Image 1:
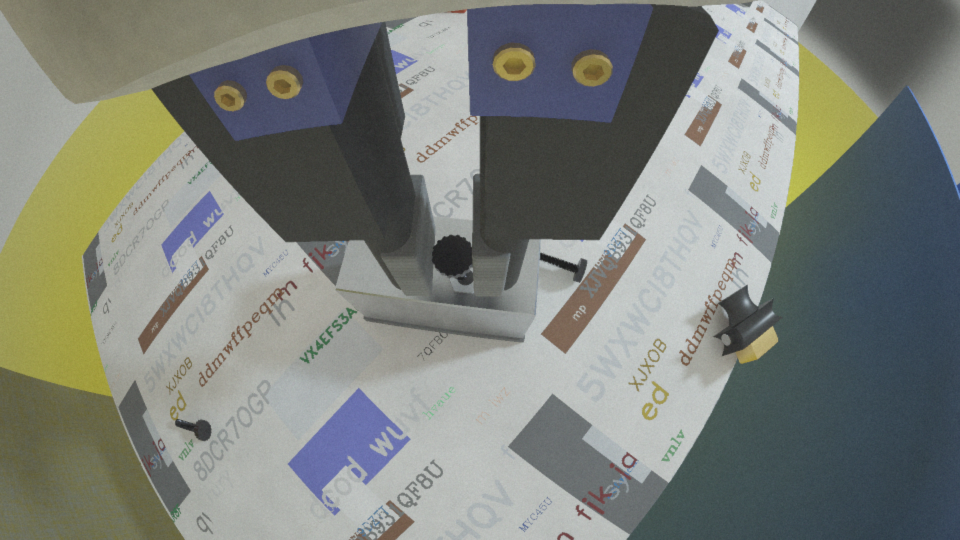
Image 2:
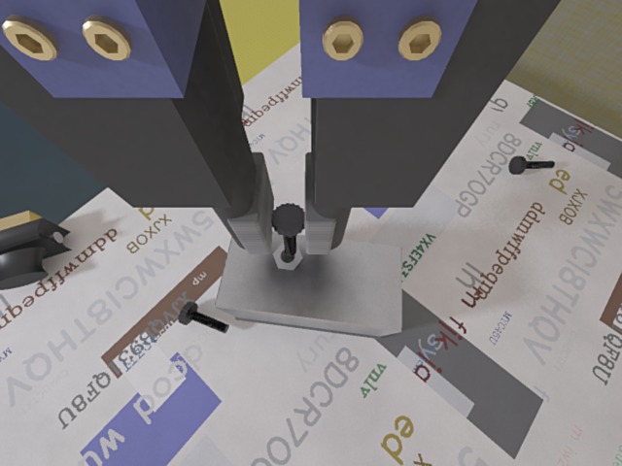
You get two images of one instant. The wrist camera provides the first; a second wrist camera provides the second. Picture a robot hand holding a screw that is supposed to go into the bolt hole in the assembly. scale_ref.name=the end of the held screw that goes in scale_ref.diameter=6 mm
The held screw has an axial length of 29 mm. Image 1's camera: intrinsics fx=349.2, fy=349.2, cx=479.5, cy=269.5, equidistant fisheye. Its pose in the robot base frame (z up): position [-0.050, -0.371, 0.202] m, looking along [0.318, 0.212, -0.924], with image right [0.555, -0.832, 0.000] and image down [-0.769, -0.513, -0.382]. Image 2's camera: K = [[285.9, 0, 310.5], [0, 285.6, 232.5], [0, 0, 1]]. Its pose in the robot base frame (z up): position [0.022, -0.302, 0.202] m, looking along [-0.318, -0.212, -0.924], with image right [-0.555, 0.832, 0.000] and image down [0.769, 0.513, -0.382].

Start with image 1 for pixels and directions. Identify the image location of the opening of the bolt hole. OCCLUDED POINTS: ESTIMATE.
(465, 277)
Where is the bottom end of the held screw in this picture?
(460, 273)
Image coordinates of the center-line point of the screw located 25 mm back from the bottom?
(454, 258)
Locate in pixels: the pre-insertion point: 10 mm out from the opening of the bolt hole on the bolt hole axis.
(464, 268)
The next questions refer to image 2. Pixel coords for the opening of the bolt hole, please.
(287, 255)
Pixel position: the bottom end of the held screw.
(290, 251)
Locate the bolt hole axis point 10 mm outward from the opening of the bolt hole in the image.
(286, 249)
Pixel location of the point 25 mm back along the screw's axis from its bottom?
(289, 222)
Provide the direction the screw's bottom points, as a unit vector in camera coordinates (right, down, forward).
[-0.03, 0.53, 0.85]
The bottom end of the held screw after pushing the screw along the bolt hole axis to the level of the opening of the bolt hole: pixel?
(291, 254)
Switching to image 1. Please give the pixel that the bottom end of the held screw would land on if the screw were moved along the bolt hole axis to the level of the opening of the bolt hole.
(461, 278)
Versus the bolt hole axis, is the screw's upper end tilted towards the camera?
Yes
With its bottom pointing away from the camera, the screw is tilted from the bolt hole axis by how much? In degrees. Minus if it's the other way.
9
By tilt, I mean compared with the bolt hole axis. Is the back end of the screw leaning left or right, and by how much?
Left, 3°
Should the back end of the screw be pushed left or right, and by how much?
Right, 3°
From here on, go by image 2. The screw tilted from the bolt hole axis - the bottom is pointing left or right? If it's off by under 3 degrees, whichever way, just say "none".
Left
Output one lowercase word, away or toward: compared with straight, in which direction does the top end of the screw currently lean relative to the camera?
away
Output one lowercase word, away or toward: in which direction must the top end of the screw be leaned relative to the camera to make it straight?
toward
